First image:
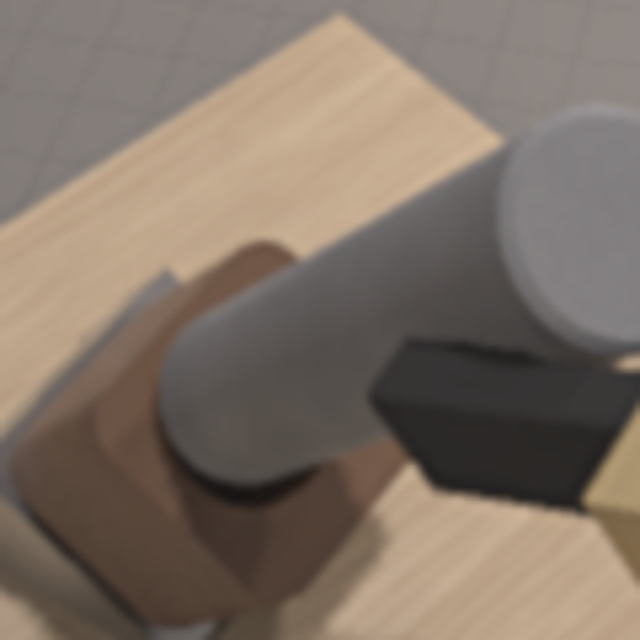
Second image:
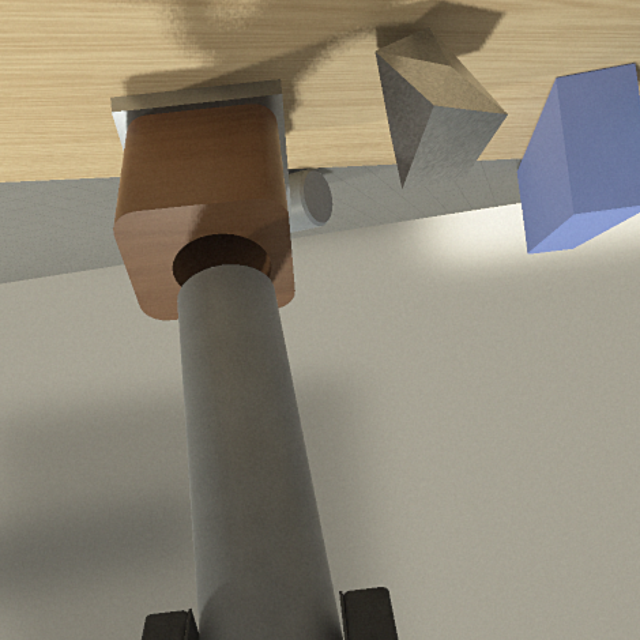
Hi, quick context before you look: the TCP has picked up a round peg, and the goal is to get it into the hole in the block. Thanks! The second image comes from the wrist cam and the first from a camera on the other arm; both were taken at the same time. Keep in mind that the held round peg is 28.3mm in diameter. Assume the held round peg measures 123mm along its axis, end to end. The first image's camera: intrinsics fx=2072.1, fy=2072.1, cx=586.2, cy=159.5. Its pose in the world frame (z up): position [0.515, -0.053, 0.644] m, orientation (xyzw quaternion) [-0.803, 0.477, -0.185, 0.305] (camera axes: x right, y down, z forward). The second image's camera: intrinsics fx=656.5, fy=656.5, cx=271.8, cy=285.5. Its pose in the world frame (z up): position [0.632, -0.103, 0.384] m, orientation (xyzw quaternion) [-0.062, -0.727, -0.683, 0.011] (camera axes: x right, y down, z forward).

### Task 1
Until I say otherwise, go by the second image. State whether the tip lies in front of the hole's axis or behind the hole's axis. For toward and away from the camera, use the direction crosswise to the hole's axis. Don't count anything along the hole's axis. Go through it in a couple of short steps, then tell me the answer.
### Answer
The second image: tip at (226, 294), hole at (222, 269)
The first image: tip at (242, 394), hole at (249, 420)
Let g be the gap along the axis, d the offset away from the second image's camera, and s the offset to the right in the second image
s ≈ 1.0 mm
In the second image it looks 7.4 mm out along the axis: 0.73 g + 0.69 d = 7.4
In the first image it looks -4.1 mm across the axis (down is positive): -0.96 d + 0.27 s = -4.1
Solving: g = 5.8 mm, d = 4.6 mm
Final answer: behind

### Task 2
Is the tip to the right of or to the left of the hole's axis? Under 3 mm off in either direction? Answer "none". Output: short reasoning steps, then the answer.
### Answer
Tip at (226, 294), hole at (222, 269)
Gap along the axis ≈ 5.8 mm
Pushed straight in, it lands at (225, 280)
Its miss has a component of 3.3 px to the right
Scale that way ≈ 3.42 px/mm
Offset = 3.3 / 3.42 = 1.0 mm
Final answer: none

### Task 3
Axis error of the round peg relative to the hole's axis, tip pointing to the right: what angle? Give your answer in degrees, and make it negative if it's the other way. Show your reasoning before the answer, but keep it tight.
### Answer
Tip at (226, 294)
50 mm back along its center line: (246, 451)
If it were straight, that would be at (230, 452)
The difference has a component of 16.3 px to the right
At about 4.18 px/mm, that's 16.3 / 4.18 = 3.9 mm
Its rear end leans asin(3.9 / 50) = 4° that way, so its tip points to the left
Final answer: -4
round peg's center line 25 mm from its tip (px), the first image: (298, 369)
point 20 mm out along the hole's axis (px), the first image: (301, 396)
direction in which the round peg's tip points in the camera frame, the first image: [-0.48, 0.25, 0.84]
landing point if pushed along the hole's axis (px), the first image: (228, 401)
